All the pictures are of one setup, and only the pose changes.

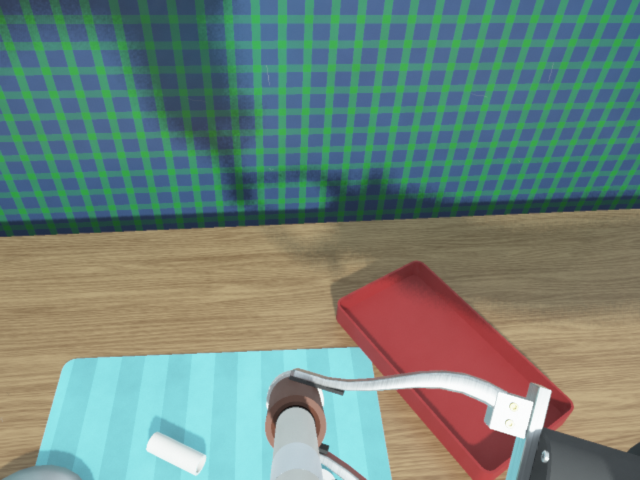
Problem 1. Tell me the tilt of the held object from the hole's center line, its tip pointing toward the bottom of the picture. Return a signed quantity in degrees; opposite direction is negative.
0
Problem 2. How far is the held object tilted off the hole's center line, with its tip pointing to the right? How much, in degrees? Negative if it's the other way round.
0
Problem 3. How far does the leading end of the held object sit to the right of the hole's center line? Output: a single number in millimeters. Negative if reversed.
-0.1
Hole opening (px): [295, 426]
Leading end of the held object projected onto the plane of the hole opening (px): [295, 425]

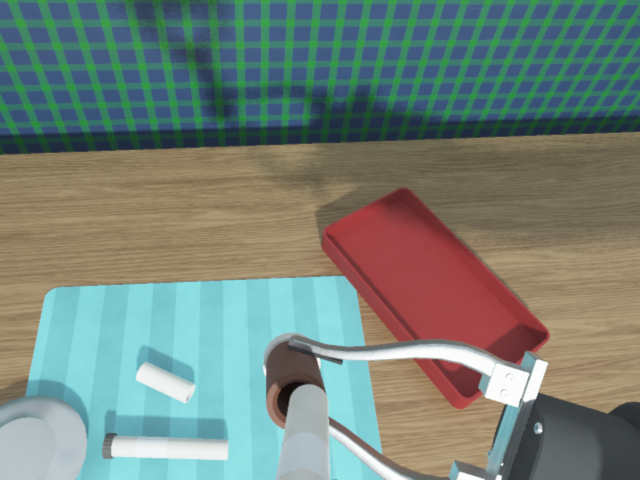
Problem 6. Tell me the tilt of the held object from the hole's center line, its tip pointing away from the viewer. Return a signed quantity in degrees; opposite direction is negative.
4
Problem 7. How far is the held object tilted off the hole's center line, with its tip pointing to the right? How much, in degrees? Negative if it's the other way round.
5
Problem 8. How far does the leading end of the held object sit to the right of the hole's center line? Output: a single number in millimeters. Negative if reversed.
5.1
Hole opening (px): [297, 402]
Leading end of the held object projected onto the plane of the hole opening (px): [308, 400]

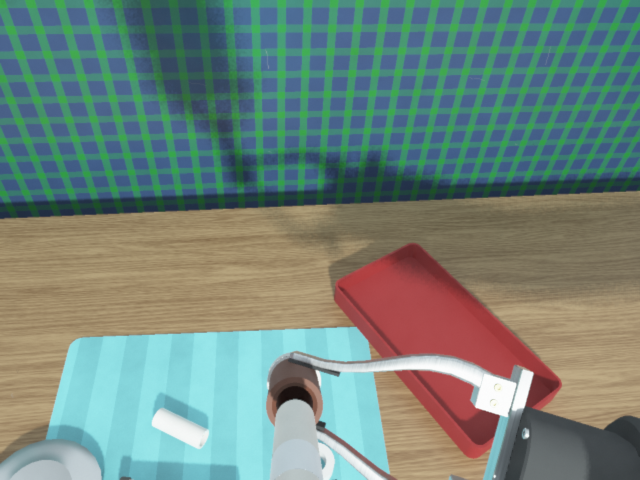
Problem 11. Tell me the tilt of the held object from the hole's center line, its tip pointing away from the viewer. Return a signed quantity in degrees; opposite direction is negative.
0
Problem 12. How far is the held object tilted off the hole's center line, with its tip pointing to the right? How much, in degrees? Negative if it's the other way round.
0
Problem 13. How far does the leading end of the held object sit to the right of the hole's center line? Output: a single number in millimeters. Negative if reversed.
0.0
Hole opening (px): [294, 405]
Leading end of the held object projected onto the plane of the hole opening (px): [294, 405]

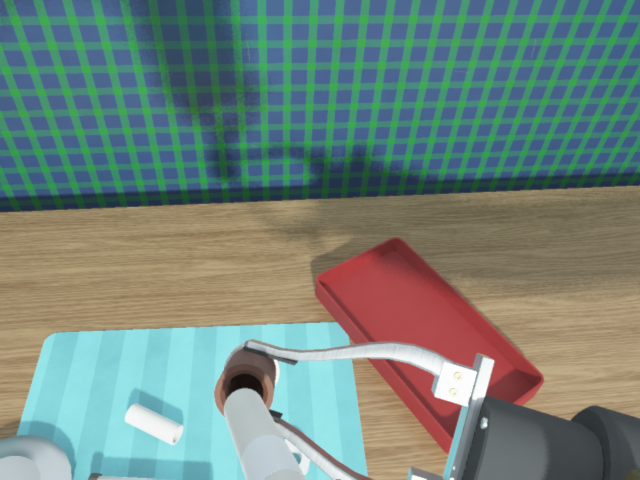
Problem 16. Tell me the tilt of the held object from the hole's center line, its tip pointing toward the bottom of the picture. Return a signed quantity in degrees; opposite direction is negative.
-4
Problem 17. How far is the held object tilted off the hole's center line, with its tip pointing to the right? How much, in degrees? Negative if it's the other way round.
-13
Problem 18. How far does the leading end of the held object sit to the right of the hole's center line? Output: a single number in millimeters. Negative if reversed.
0.8
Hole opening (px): [244, 393]
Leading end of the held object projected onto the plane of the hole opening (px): [245, 398]

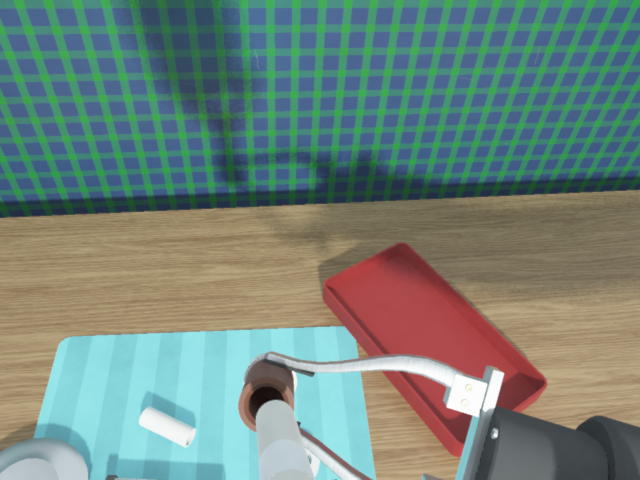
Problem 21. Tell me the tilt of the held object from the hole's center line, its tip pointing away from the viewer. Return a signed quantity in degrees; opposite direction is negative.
1
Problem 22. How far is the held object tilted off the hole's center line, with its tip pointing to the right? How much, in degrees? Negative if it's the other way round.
-5
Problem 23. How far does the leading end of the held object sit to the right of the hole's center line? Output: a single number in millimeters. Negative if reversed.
4.7
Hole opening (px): [266, 405]
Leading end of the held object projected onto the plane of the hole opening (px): [276, 403]

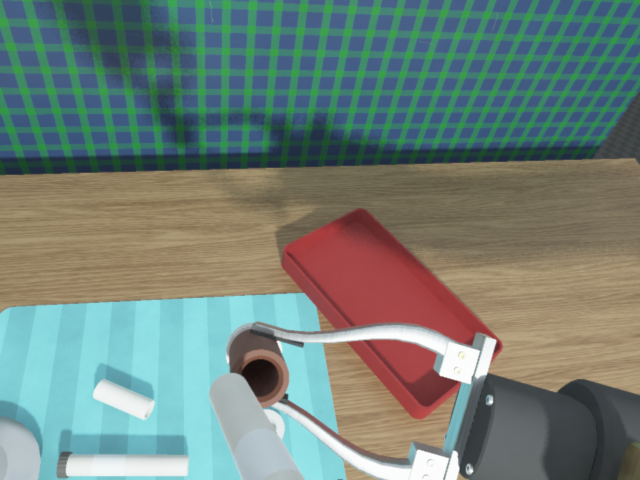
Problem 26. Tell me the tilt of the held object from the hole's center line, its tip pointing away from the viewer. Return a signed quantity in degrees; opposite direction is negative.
-7
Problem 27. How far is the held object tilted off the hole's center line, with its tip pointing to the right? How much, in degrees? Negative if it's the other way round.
-10
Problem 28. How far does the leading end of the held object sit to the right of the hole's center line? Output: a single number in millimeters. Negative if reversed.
-14.0
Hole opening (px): [260, 379]
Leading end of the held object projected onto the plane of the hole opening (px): [228, 381]

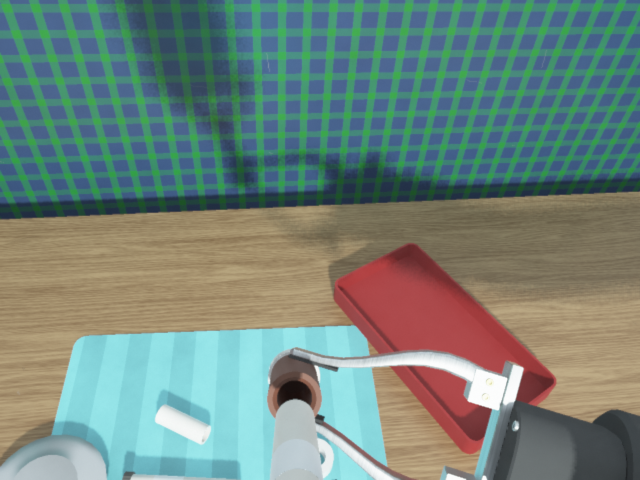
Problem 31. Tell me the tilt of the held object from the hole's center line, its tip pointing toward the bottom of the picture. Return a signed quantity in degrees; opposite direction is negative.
0
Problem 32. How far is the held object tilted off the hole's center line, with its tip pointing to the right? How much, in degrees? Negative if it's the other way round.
0
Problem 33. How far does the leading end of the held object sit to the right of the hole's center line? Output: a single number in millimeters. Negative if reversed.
0.0
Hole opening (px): [294, 399]
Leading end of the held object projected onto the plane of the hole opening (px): [294, 399]

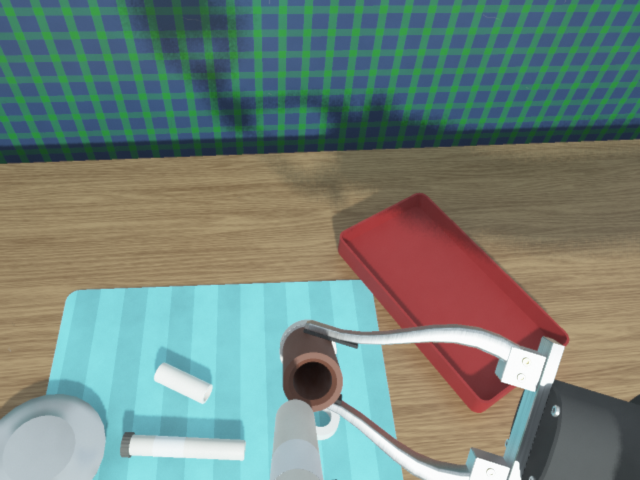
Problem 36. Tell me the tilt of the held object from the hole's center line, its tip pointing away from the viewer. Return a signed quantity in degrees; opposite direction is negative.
6
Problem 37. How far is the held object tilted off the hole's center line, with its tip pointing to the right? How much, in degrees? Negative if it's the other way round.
0
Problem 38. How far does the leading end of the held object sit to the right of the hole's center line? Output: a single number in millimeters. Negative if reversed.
-9.3
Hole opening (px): [312, 382]
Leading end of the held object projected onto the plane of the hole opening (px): [294, 414]
